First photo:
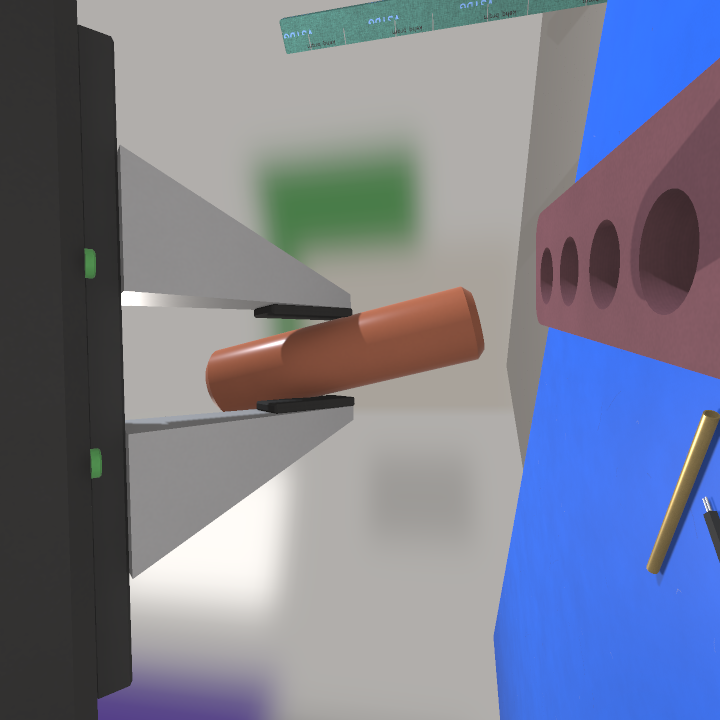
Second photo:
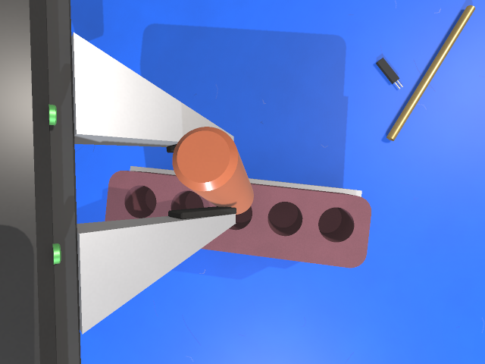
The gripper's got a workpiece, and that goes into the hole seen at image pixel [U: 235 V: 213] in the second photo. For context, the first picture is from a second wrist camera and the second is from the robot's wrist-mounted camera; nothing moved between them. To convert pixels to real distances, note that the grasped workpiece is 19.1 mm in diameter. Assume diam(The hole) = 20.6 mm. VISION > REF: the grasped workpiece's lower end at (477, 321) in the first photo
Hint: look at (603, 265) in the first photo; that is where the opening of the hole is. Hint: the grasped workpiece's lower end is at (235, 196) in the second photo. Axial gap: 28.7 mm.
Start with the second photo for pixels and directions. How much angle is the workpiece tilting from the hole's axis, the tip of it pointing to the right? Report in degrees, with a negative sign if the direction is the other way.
1

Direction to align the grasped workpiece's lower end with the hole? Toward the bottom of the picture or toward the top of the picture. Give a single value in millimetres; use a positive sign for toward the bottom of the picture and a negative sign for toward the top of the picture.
11.7

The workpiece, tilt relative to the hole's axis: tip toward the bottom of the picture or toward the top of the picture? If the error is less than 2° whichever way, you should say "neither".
down

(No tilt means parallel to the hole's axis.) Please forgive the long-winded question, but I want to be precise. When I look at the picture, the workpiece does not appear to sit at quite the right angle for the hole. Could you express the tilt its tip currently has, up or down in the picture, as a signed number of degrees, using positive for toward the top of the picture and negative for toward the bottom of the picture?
-12°
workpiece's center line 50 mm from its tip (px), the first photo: (295, 365)
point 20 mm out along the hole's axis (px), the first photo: (514, 270)
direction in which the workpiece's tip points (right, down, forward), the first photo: [0.96, -0.23, -0.18]
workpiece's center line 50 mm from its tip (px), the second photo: (217, 174)
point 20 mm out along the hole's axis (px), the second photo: (231, 217)
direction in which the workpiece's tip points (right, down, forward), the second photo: [0.10, 0.20, 0.97]
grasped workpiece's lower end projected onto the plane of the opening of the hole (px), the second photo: (240, 193)
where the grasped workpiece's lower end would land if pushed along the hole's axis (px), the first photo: (599, 316)

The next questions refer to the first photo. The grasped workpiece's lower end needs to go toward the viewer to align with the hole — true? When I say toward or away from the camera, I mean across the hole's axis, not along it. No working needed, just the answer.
yes

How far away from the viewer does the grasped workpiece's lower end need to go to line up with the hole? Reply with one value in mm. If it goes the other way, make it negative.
-2.1
